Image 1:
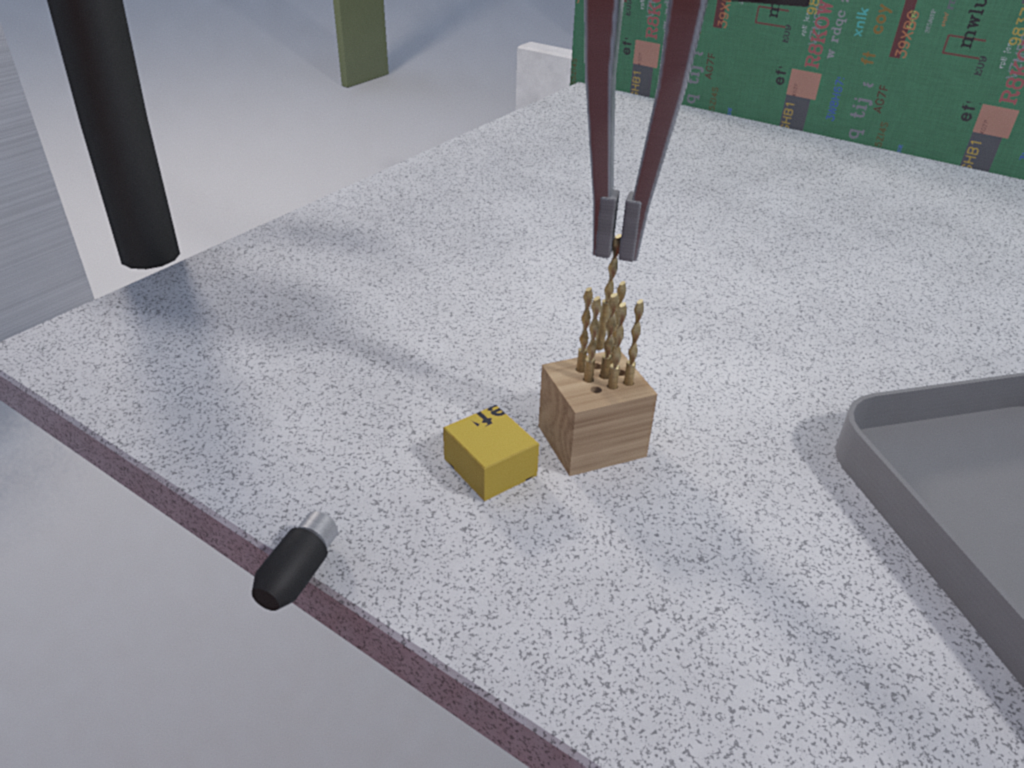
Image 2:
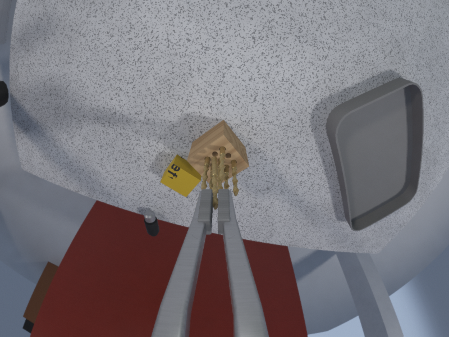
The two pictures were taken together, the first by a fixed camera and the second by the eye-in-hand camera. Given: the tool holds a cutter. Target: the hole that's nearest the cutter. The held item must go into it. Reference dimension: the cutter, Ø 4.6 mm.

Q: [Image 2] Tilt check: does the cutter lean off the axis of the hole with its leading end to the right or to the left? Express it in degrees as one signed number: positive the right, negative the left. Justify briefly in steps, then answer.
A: Leading end at (214, 158)
50 mm back along its center line: (215, 196)
If it were straight, that would be at (211, 197)
The difference has a component of 3.9 px to the right
At about 1.54 px/mm, that's 3.9 / 1.54 = 2.5 mm
Its tail end leans asin(2.5 / 50) = 3° that way, so its leading end points to the left
=> -3
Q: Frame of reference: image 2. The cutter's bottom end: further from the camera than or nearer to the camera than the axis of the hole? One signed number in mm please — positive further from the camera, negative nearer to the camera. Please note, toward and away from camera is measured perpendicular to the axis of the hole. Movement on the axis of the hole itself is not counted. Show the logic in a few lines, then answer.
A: Image 2: leading end at (214, 158), hole at (214, 154)
Image 1: leading end at (598, 348), hole at (596, 366)
Let g be the gap along the axis, d the offset away from image 2's camera, and s the offset to the right in image 2
s ≈ -0.2 mm
In image 2 it looks 3.7 mm out along the axis: 0.48 g + 0.88 d = 3.7
In image 1 it looks 8.7 mm out along the axis: 0.82 g - 0.57 d - 0.13 s = 8.7
Solving: g = 9.8 mm, d = -1.1 mm
=> -1.1
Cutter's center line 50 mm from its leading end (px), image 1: (614, 256)
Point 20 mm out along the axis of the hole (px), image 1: (600, 332)
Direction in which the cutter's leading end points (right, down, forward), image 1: [-0.07, 0.79, 0.61]
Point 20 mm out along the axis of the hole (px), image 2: (214, 166)
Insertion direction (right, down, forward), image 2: [-0.01, -0.54, 0.84]
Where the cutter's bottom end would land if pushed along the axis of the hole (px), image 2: (214, 152)
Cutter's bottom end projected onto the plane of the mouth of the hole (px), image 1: (596, 364)
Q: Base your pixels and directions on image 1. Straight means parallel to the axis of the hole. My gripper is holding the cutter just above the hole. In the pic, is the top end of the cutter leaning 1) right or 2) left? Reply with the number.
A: 1
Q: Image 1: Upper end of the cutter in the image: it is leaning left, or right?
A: right
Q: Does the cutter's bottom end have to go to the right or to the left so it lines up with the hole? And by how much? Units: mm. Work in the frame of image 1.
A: 0.0 mm
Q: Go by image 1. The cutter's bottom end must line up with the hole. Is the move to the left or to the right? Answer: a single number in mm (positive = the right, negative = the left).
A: 0.0
